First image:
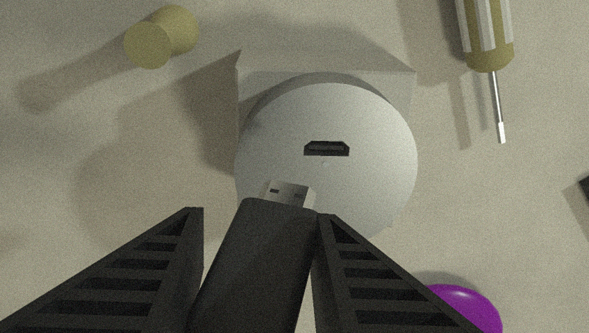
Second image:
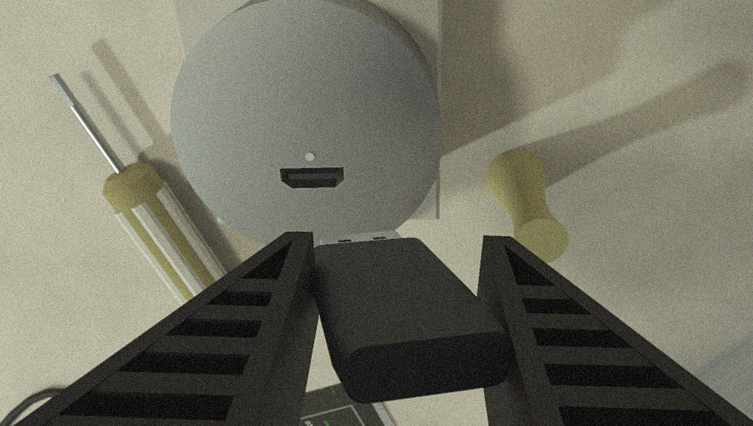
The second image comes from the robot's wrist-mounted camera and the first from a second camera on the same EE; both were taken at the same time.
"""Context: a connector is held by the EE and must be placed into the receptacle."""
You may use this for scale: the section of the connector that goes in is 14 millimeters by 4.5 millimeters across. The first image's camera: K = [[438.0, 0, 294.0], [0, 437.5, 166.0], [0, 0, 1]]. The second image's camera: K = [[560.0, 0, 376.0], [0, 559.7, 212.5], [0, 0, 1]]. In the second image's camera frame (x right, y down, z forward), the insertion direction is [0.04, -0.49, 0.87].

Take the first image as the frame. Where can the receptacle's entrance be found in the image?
(326, 148)
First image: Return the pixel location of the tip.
(290, 188)
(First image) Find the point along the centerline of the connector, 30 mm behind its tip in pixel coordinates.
(256, 283)
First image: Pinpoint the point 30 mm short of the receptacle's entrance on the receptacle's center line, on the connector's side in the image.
(339, 191)
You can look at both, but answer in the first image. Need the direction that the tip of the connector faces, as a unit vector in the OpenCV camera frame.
[0.22, -0.61, 0.76]
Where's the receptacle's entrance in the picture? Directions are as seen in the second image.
(312, 177)
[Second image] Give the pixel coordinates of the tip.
(358, 244)
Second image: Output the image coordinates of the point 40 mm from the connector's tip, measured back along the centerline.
(417, 344)
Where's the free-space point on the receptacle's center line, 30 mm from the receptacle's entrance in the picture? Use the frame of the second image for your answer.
(289, 249)
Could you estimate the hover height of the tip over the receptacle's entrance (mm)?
28.7 mm
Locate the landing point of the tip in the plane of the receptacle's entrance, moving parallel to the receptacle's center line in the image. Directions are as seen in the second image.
(367, 176)
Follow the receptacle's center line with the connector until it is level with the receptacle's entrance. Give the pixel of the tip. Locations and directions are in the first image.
(287, 147)
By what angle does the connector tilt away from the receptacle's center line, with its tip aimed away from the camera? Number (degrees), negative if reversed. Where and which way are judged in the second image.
+19
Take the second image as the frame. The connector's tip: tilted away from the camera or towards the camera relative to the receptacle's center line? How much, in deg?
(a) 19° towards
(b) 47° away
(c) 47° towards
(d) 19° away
d
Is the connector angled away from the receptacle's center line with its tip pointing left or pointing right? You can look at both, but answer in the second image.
left
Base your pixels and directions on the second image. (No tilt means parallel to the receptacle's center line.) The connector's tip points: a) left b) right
a
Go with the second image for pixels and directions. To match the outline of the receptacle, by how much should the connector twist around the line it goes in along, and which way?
Anticlockwise, 2°.
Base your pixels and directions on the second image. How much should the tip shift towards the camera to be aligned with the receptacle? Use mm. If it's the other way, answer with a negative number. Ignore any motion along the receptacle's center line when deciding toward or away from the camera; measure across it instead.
-3.5
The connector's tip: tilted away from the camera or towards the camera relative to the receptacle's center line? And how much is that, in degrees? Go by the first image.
towards, 12°
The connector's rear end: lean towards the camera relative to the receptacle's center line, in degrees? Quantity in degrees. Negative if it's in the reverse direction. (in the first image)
-12
